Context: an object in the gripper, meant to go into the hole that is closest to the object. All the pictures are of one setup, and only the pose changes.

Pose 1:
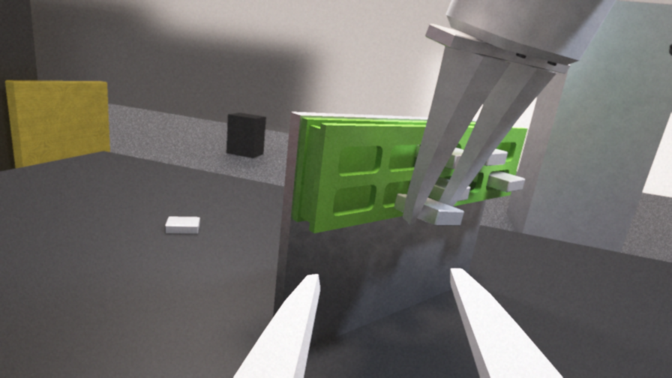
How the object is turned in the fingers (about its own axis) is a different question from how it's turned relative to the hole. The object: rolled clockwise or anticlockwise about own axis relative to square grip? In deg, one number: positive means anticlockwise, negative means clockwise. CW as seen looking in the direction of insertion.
-9

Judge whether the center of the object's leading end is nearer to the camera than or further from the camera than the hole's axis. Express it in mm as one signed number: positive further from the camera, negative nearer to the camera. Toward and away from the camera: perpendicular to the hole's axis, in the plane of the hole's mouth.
4

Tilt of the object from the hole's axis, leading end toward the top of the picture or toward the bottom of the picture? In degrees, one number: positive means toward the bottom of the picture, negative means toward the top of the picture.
1

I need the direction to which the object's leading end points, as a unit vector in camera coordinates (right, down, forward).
[-0.60, -0.27, 0.75]

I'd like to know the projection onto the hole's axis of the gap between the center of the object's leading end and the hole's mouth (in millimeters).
5

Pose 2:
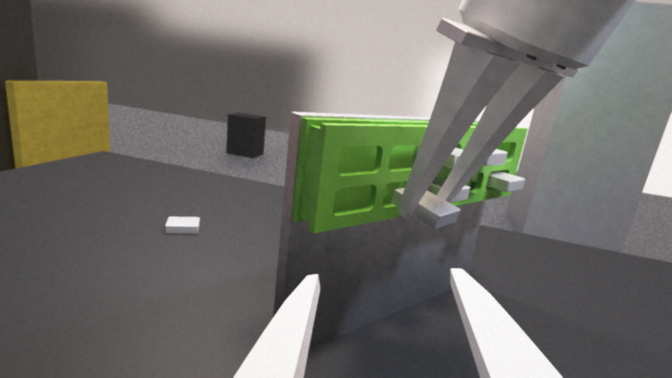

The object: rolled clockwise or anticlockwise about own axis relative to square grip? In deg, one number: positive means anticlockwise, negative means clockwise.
-1

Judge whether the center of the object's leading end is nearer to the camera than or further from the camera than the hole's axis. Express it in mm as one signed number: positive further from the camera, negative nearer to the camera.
-2

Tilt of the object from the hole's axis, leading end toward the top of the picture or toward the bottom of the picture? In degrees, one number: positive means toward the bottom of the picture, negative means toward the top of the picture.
-7

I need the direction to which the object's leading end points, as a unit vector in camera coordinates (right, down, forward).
[-0.66, -0.45, 0.60]

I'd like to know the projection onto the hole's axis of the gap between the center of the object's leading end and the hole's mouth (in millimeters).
4

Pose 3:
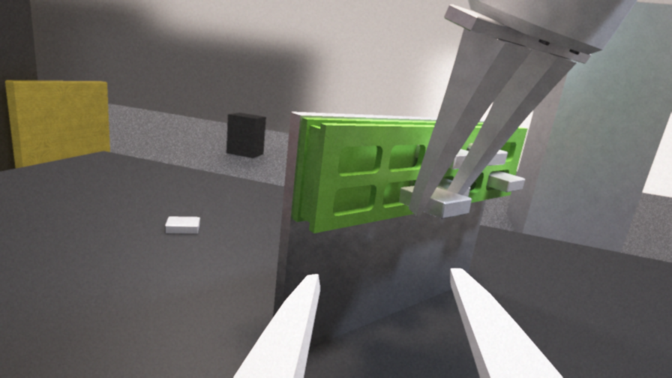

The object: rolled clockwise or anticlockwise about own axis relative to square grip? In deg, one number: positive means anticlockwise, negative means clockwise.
0

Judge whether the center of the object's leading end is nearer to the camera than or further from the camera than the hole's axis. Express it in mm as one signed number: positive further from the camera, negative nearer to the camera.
-1

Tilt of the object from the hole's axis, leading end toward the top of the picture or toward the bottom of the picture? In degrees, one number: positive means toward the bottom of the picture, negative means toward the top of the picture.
2

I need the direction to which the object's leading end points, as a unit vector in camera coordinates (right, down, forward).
[-0.60, -0.25, 0.76]

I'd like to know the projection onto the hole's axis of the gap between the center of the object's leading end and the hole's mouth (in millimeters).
10
